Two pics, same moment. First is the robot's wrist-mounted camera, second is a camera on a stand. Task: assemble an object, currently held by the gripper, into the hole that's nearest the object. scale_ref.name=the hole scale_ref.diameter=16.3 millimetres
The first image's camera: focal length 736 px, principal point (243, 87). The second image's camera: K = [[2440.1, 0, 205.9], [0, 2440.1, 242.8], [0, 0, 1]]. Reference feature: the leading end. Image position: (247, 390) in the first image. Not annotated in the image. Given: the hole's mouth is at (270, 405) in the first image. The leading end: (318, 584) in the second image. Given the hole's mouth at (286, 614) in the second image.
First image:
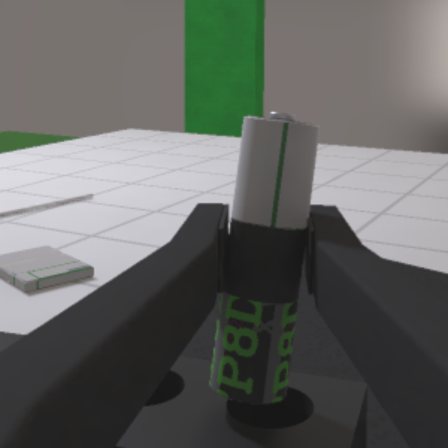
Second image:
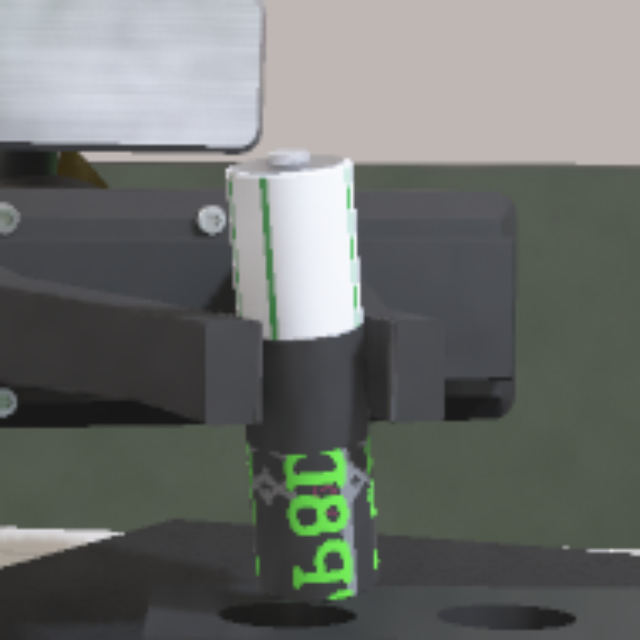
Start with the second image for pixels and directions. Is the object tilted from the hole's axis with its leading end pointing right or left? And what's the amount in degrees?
right, 4°

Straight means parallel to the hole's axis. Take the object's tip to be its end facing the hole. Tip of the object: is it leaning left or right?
Right.

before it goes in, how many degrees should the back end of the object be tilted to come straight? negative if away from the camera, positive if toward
-9°

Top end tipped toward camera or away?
toward

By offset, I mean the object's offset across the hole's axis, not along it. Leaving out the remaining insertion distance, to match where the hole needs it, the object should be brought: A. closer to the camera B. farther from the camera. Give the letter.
A

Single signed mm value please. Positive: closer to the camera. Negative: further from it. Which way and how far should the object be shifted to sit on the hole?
2

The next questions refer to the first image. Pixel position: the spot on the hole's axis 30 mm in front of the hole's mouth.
(271, 246)

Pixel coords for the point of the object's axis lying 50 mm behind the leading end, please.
(282, 120)

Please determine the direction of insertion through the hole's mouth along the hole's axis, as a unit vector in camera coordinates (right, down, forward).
[-0.01, 1.00, 0.07]

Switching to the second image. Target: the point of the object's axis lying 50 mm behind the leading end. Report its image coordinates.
(288, 163)

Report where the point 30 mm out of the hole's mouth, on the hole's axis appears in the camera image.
(288, 357)

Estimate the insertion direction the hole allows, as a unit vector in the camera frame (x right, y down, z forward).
[-0.01, 1.00, 0.03]

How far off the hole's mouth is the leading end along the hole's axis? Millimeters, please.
3 mm

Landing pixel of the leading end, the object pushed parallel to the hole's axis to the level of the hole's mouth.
(318, 612)

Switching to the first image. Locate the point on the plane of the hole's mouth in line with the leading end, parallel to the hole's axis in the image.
(247, 407)
